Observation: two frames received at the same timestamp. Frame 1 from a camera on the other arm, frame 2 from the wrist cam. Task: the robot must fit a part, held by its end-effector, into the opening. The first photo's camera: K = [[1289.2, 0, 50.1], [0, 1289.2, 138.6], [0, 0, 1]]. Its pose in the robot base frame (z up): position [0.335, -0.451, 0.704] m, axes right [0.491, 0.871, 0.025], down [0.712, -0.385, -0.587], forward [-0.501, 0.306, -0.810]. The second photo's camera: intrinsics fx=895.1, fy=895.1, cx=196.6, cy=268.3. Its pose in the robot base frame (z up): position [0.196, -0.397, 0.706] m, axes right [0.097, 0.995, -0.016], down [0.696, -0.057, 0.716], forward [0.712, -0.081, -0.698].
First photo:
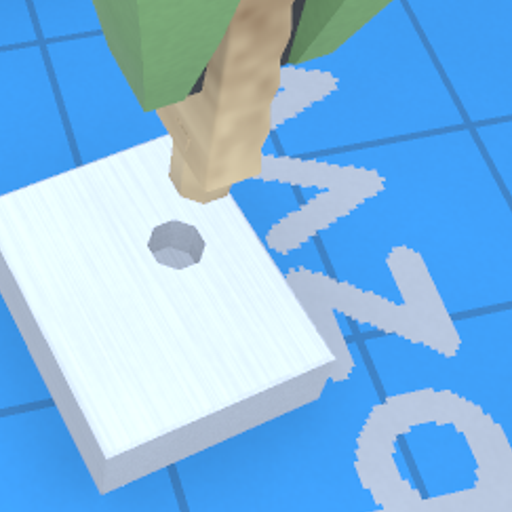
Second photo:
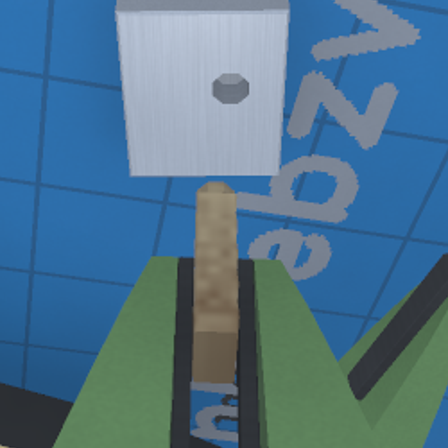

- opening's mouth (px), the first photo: [176, 244]
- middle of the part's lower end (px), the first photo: [201, 178]
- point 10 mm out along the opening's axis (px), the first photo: [186, 193]
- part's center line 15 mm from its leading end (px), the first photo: [218, 72]
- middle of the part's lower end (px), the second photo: [215, 196]
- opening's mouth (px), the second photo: [230, 88]
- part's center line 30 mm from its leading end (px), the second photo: [214, 345]
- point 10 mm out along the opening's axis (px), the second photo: [231, 126]
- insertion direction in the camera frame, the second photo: [0.02, -0.72, 0.70]
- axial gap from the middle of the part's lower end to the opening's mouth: 20.8 mm
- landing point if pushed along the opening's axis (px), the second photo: [215, 113]
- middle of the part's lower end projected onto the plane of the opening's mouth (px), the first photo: [178, 288]
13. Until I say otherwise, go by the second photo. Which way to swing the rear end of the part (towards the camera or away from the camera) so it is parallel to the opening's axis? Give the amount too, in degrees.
away, 3°
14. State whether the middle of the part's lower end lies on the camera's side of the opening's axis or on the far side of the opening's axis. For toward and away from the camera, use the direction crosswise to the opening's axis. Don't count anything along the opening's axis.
far side
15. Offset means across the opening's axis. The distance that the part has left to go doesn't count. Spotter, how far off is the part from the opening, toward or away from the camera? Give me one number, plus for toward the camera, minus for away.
-4.9 mm
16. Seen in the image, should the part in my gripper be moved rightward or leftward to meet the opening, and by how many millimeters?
Rightward, 2.5 mm
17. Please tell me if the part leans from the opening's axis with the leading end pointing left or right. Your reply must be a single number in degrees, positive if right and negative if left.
0
